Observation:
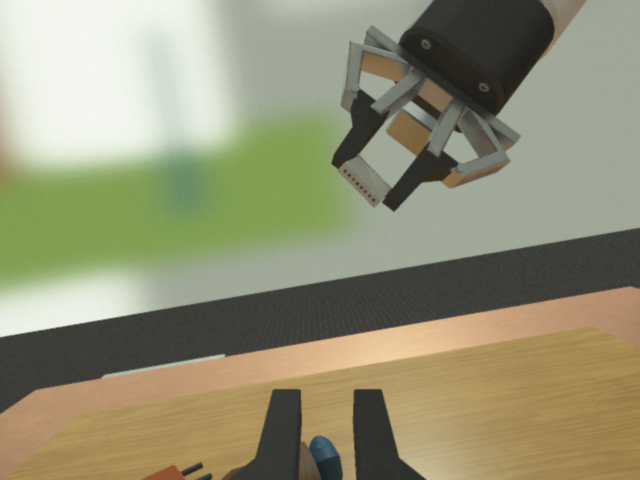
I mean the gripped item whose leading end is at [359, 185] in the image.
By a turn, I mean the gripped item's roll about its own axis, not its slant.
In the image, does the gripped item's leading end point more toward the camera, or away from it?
toward
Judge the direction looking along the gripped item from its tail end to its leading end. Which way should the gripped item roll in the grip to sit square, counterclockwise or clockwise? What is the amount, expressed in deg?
clockwise, 8°
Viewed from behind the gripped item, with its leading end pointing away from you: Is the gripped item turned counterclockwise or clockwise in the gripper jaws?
counterclockwise
